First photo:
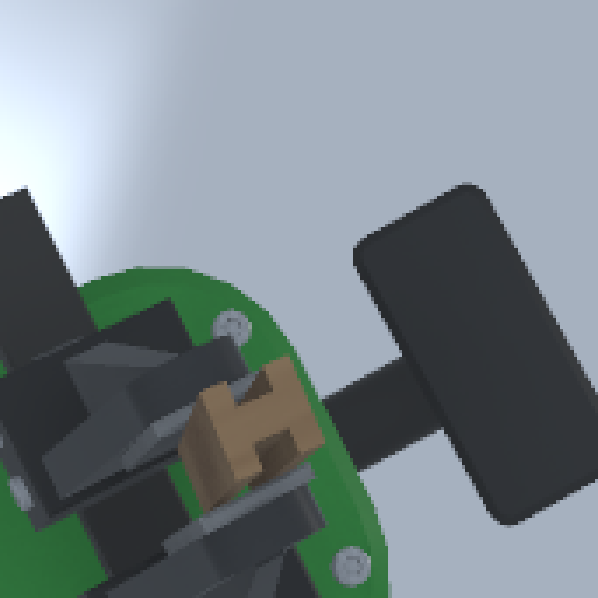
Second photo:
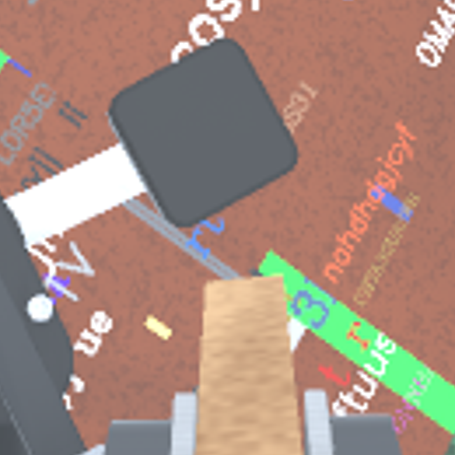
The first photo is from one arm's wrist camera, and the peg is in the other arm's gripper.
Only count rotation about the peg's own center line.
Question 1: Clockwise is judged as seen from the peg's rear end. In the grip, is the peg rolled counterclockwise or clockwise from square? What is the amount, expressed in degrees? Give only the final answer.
Counterclockwise, 4 deg

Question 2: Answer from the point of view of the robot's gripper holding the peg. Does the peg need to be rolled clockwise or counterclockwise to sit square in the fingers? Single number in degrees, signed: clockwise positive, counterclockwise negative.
+4

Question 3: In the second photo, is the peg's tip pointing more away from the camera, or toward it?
Away

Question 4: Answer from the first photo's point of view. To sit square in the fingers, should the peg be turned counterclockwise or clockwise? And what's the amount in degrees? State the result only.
Counterclockwise, 4 deg
